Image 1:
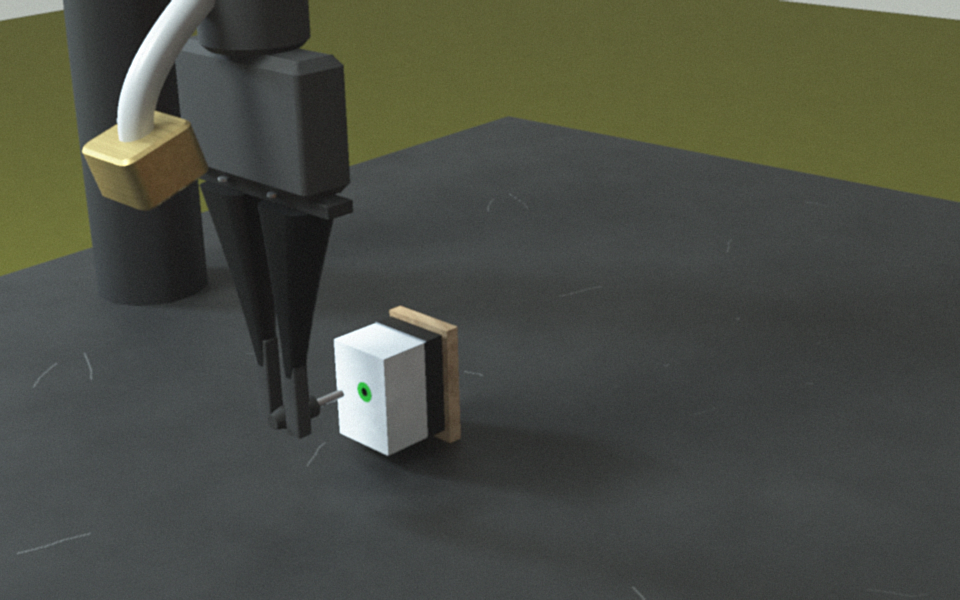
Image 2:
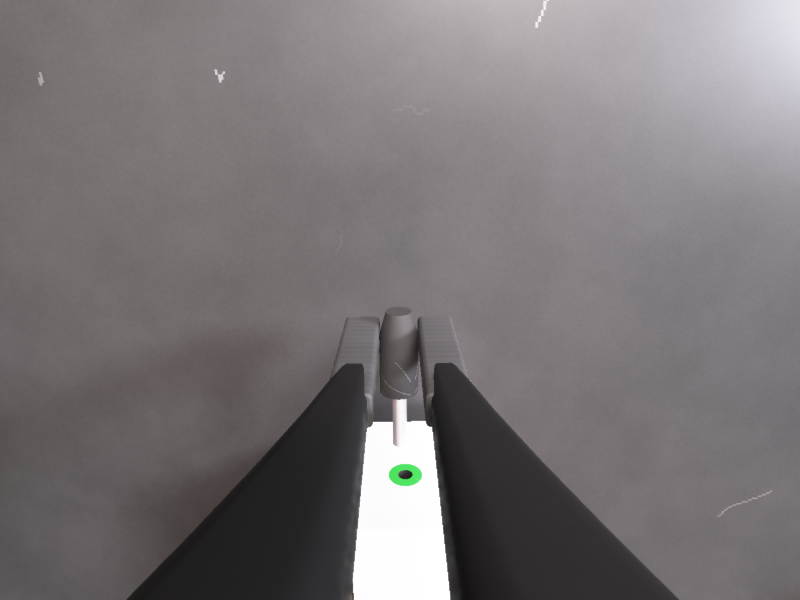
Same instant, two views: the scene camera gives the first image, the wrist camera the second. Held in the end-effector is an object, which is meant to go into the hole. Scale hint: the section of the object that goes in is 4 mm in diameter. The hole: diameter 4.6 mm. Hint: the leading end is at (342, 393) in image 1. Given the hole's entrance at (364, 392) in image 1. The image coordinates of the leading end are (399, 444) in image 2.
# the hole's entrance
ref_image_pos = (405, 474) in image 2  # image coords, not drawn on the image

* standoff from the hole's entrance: 14.9 mm
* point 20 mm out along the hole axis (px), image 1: (332, 405)
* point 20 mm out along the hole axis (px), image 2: (405, 418)
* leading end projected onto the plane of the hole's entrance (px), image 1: (366, 383)
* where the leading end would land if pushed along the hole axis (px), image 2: (399, 486)
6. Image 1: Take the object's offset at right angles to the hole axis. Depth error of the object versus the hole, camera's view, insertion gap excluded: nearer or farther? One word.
nearer
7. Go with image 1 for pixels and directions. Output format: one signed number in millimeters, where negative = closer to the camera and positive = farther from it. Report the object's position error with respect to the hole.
-4.3
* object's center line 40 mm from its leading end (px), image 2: (398, 316)
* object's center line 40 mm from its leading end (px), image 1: (275, 421)
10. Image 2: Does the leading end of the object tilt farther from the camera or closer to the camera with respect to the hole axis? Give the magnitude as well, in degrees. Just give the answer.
0°
